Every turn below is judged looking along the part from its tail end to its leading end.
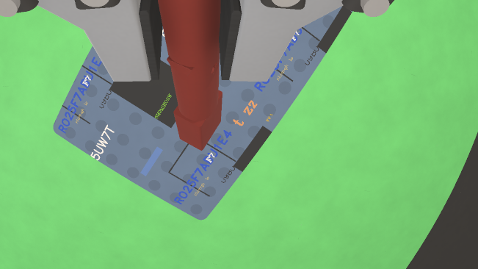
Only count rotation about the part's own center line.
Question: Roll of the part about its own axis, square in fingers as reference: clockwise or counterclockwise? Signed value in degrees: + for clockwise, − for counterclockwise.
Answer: 32

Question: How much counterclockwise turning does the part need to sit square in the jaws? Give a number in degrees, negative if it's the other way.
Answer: 32
